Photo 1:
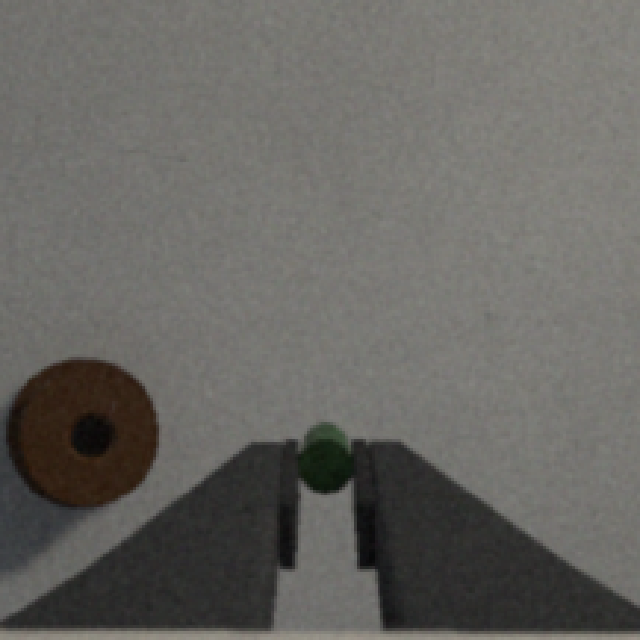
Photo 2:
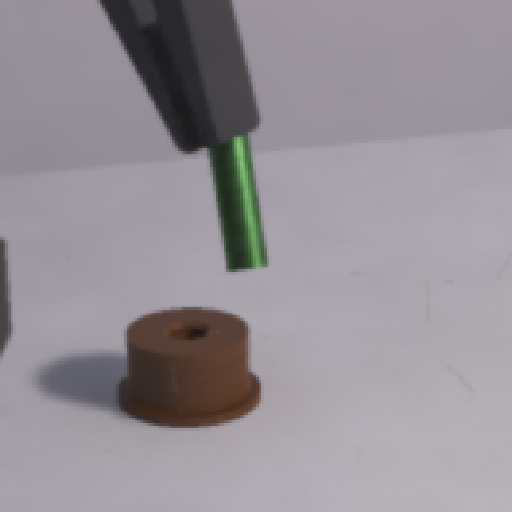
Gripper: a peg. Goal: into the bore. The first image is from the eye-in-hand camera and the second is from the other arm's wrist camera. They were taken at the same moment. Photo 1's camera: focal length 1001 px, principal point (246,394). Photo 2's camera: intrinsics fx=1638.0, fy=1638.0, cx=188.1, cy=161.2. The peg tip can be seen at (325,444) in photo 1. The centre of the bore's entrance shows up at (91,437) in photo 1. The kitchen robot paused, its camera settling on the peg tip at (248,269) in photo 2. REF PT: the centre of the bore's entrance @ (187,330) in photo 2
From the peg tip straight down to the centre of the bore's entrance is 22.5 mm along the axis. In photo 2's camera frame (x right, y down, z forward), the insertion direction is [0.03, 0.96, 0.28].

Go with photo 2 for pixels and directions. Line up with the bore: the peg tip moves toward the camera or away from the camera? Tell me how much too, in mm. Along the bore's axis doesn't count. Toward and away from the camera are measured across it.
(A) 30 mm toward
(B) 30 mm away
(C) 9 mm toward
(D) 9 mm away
B
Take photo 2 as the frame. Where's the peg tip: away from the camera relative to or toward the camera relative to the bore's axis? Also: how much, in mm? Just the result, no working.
toward, 30 mm
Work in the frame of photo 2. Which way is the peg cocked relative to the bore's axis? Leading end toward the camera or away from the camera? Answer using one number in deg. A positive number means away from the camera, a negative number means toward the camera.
-19
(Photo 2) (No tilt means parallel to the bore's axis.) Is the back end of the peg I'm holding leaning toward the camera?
No.
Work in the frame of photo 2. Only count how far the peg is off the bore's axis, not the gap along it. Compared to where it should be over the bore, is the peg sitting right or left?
right
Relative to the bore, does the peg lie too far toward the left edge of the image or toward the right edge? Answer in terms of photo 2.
It lies too far toward the right edge.
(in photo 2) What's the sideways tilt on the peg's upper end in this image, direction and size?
Left, 7°
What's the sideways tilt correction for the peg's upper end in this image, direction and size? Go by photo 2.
Right, 7°
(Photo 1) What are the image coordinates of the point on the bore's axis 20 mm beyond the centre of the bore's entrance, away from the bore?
(108,447)
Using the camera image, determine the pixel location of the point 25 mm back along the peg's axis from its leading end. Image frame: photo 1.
(325,463)
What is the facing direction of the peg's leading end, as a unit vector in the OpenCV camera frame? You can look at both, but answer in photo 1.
[0.08, -0.04, 1.00]
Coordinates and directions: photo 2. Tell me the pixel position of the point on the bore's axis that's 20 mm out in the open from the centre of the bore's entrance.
(183,224)
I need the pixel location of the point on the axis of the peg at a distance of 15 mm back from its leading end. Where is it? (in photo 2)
(233,175)
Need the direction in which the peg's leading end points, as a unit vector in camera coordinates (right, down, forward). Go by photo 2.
[0.15, 0.99, -0.04]
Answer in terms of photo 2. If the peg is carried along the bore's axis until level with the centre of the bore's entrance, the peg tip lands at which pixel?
(251,399)
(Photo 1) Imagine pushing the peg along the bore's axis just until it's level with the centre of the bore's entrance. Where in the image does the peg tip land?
(280,434)
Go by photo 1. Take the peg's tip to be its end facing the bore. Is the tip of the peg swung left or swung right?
It's swung right.
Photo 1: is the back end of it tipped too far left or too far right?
left
